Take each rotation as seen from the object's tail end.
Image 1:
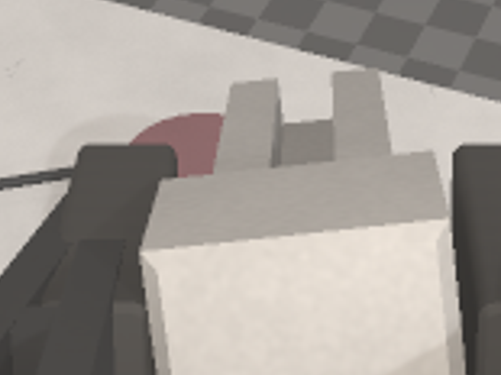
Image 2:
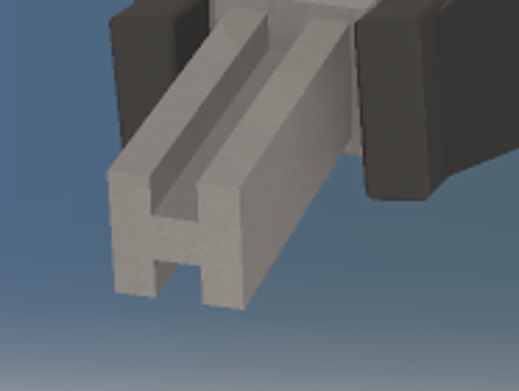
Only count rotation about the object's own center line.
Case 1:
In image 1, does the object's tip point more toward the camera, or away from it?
away

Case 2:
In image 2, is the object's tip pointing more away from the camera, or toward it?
toward

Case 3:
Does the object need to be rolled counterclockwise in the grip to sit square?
no
